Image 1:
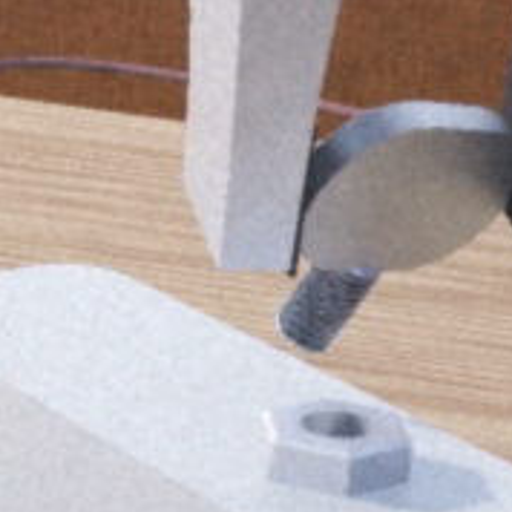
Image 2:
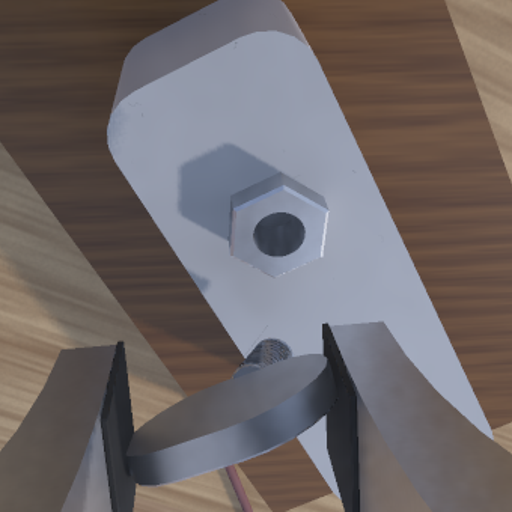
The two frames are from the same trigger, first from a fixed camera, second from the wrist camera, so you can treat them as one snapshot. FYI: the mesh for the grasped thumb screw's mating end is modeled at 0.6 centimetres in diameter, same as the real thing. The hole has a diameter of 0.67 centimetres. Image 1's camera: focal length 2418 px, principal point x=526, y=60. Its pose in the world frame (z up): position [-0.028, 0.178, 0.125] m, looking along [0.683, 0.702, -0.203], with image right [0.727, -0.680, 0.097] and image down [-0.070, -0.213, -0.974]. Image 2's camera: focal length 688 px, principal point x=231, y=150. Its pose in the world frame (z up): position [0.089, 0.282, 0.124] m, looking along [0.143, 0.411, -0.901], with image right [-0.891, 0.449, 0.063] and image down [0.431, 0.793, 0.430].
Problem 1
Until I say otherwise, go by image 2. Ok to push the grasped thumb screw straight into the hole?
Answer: Not yet. Tilt the grasped thumb screw's rear end 18° to the right and 26° further from the camera, pivoting on its leading end. Move the grasped thumb screw 3.7 mm to the right and 18.2 mm nearer to the camera. Then push it straight in.

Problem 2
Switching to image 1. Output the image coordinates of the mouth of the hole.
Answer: x=337, y=424

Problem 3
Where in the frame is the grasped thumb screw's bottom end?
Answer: x=301, y=332

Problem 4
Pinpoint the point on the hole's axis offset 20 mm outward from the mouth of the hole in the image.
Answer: x=356, y=202

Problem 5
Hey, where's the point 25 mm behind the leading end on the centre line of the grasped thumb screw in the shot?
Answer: x=442, y=137

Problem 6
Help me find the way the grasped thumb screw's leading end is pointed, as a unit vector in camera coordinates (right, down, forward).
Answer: [-0.54, 0.75, 0.39]

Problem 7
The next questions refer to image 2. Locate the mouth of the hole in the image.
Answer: x=279, y=234

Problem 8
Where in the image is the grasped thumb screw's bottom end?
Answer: x=274, y=358

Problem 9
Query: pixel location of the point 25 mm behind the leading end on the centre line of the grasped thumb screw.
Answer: x=210, y=444

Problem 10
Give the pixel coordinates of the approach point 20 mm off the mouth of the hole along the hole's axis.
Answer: x=304, y=341

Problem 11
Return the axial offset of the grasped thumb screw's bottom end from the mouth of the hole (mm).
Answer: 2.0 mm

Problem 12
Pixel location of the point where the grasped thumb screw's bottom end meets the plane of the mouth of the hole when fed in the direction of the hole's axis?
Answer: x=273, y=348

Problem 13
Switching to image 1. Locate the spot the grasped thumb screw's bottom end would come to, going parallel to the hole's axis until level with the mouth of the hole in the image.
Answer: x=299, y=352

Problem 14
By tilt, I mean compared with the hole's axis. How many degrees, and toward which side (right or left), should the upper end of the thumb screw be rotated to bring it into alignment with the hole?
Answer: 27° to the left
